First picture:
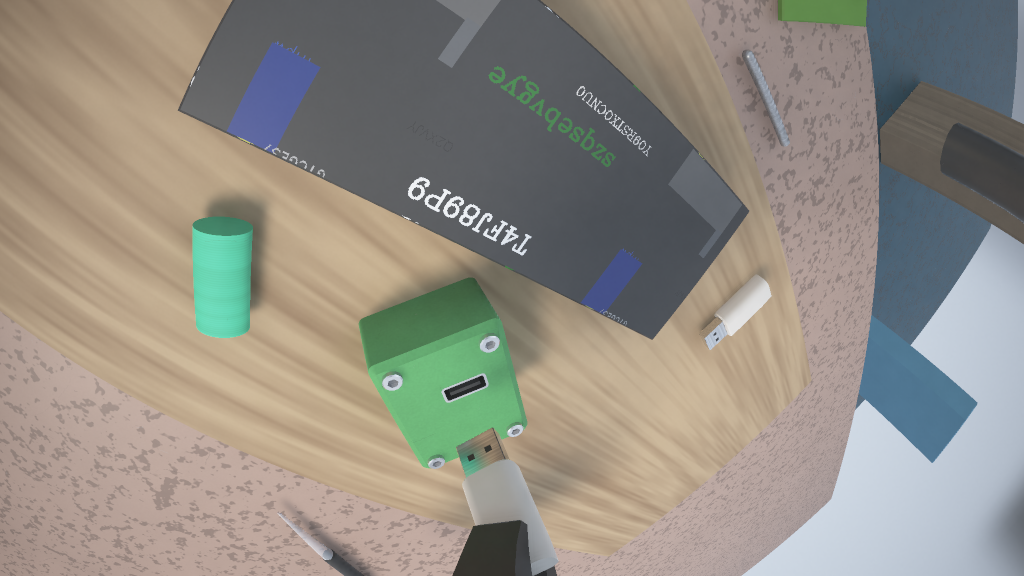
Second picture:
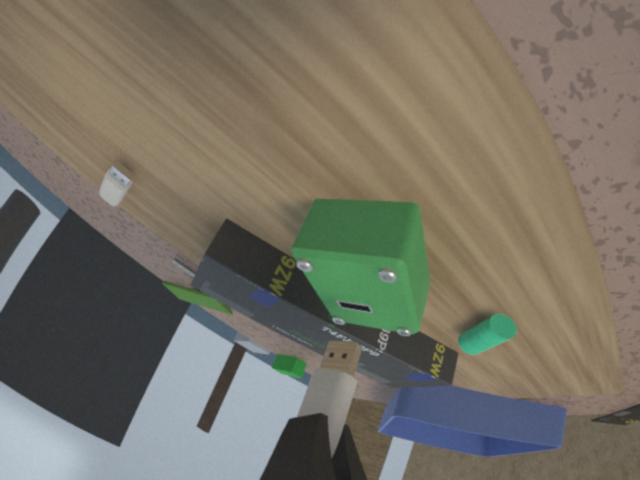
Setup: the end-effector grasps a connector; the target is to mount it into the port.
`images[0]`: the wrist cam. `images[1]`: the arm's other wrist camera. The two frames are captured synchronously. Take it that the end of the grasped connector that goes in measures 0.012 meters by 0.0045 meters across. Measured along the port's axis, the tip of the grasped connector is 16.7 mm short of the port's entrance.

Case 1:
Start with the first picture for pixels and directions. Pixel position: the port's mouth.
(465, 388)

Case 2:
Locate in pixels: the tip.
(477, 440)

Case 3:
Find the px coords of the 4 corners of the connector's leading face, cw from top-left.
(455, 446), (492, 426), (499, 433), (462, 452)

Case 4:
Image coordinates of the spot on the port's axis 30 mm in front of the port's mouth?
(501, 465)

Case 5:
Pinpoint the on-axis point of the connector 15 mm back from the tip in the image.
(493, 484)

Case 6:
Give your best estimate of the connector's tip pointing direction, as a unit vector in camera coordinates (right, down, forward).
[-0.33, -0.57, 0.75]

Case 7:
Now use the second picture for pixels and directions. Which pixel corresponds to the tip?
(345, 343)

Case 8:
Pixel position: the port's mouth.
(354, 306)

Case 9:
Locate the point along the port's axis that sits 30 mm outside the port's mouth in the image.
(328, 379)

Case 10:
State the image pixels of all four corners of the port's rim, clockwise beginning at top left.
(338, 301), (368, 306), (371, 312), (341, 307)

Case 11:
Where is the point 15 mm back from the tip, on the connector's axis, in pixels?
(333, 382)

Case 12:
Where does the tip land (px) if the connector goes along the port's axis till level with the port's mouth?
(359, 303)

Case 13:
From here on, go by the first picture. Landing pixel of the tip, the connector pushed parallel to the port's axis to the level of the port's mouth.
(459, 399)

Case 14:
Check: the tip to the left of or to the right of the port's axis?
left

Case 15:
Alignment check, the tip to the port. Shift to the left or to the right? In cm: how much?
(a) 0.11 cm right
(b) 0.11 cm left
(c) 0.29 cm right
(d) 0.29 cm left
c

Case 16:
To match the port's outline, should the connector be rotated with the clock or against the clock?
with

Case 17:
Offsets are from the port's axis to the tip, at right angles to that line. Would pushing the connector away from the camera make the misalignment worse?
Yes

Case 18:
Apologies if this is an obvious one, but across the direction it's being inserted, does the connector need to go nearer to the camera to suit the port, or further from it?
nearer

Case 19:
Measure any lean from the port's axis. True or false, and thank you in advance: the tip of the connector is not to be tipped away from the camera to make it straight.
False

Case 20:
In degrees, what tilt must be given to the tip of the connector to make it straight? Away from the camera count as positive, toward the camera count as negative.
+2.8°

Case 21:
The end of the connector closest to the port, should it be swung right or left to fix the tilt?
It should be swung left.

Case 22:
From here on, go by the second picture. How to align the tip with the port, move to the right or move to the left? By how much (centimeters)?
0.13 cm left
